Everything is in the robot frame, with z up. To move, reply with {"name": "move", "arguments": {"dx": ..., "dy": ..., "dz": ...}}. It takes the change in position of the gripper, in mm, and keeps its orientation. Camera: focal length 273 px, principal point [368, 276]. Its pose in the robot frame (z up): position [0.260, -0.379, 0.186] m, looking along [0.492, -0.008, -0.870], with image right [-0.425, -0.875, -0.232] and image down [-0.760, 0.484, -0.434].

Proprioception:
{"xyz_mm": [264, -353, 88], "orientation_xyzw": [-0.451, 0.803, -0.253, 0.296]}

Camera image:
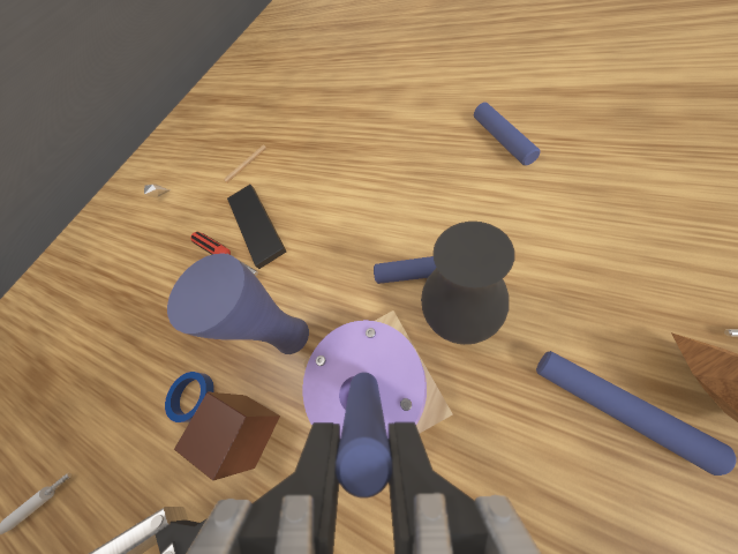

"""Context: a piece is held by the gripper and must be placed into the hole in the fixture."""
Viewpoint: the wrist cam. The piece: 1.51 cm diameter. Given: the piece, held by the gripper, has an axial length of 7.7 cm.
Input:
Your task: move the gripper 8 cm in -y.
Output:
{"name": "move", "arguments": {"dx": 0, "dy": -80, "dz": 0}}
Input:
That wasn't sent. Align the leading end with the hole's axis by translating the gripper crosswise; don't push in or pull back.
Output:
{"name": "move", "arguments": {"dx": -1, "dy": 7, "dz": 0}}
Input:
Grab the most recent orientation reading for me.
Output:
[-0.451, 0.803, -0.253, 0.296]
